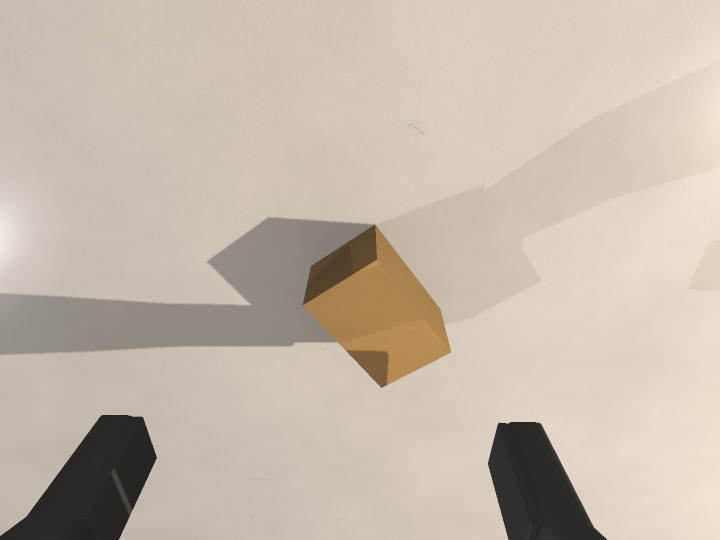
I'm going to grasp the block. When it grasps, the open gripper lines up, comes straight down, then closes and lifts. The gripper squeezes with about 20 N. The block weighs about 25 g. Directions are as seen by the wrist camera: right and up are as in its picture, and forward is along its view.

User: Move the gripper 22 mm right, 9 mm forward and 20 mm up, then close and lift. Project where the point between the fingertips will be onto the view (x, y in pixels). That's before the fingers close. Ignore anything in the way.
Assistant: (398, 361)

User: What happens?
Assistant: The fingers miss it, and close on air.
